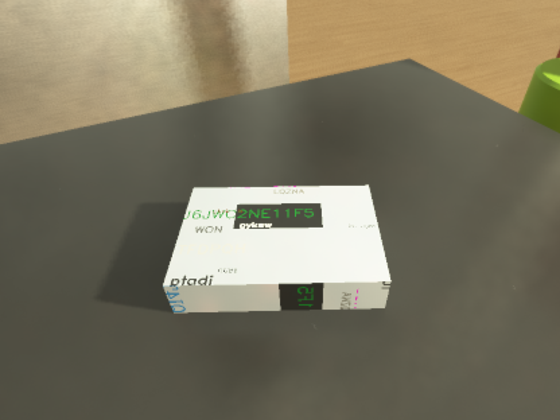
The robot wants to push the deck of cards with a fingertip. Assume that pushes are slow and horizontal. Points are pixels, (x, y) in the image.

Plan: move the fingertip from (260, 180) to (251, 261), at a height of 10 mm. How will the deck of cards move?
It slides, and turns counterclockwise by about 25° (seen from above).
